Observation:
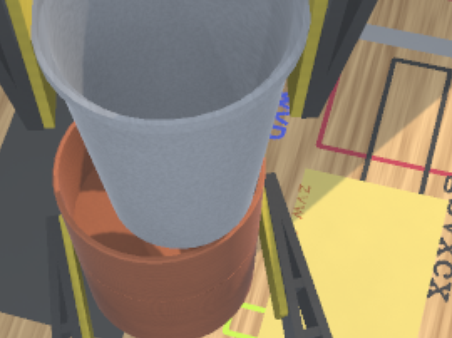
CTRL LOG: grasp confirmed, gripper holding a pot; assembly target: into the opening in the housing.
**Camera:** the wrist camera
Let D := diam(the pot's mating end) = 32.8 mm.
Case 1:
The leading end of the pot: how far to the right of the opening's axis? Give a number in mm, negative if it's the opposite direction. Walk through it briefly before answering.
Leading end at (181, 184), opening at (157, 166)
Gap along the axis ≈ 0.2 mm
Pushed straight in, it lands at (181, 184)
Its miss has a component of 22.1 px to the right
Scale that way ≈ 4.38 px/mm
Offset = 22.1 / 4.38 = 5.0 mm
Answer: 5.0
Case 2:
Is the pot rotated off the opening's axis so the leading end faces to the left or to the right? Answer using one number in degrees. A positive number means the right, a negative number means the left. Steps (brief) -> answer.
Leading end at (181, 184)
30 mm back along its center line: (174, 87)
If it were straight, that would be at (174, 87)
The difference has a component of 0.1 px to the left
At about 5.42 px/mm, that's 0.1 / 5.42 = 0.0 mm
Its rear end leans asin(0.0 / 30) = 0° that way
Answer: 0
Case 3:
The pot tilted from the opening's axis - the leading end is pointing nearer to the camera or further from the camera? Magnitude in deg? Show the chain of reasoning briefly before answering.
If it were straight, the pot would be seen about 35° from end-on
It's seen about 35° from end-on
Its rear end leans 35 - 35 = 0°
Answer: 0°
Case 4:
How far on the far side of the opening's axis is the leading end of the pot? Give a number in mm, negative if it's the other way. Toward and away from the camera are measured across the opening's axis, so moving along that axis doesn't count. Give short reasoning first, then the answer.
Leading end at (181, 184), opening at (157, 166)
Gap along the axis ≈ 0.2 mm
Pushed straight in, it lands at (181, 184)
Its miss has a component of 20.9 px nearer to the camera
Scale that way ≈ 3.75 px/mm
Offset = 20.9 / 3.75 = 5.6 mm
Answer: -5.6
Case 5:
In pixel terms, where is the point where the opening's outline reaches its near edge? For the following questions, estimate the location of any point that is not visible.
(166, 256)
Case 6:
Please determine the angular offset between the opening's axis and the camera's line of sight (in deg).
36°
